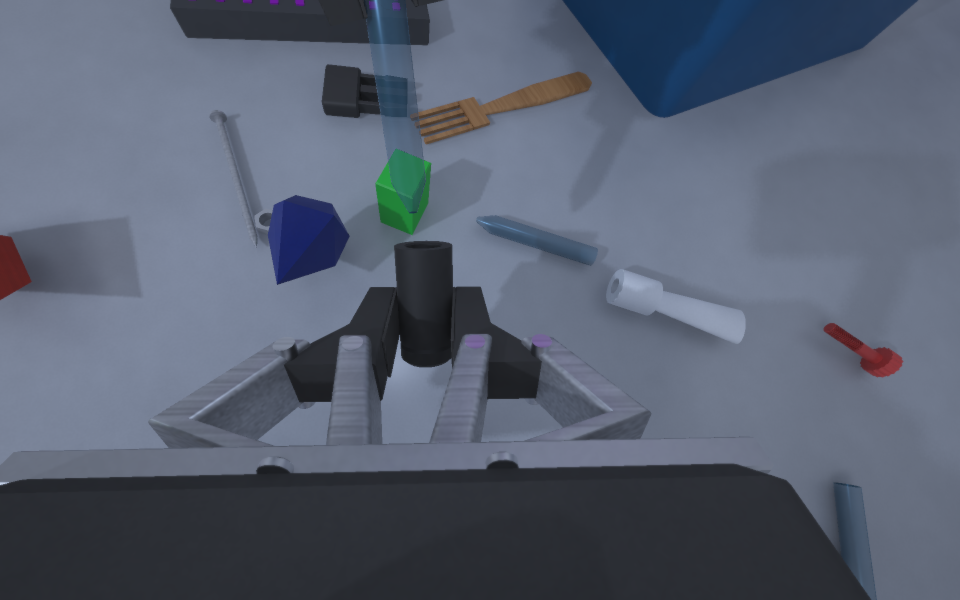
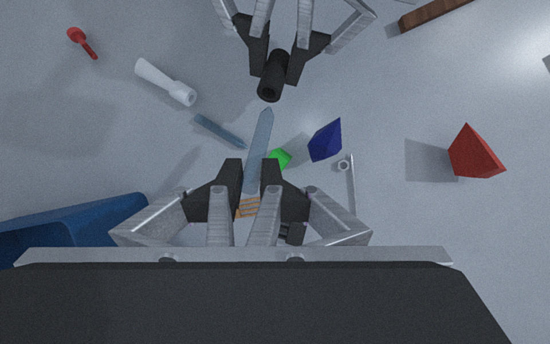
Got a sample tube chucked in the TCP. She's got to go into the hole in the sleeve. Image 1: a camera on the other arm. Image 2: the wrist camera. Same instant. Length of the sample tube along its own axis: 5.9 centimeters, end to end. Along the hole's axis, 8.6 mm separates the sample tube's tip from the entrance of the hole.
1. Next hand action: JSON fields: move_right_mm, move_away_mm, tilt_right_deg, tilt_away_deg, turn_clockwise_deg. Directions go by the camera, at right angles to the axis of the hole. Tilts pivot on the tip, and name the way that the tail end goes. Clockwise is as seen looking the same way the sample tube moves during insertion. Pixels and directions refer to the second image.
{"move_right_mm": -3.0, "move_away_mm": -1.8, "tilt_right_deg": -2, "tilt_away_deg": 10, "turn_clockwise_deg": 0}
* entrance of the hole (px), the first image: (423, 245)
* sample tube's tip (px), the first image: (413, 212)
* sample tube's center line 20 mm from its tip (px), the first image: (402, 132)
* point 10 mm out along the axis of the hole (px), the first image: (421, 207)
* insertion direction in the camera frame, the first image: [0.00, 0.95, 0.30]
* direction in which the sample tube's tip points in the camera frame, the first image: [0.05, 0.89, 0.46]
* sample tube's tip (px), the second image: (269, 107)
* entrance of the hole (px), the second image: (268, 93)
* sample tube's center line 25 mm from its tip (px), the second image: (261, 137)
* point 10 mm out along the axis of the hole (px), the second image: (264, 105)
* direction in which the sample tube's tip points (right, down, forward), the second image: [0.15, -0.82, 0.55]
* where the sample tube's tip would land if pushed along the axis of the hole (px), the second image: (272, 97)
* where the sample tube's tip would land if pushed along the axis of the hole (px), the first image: (414, 243)
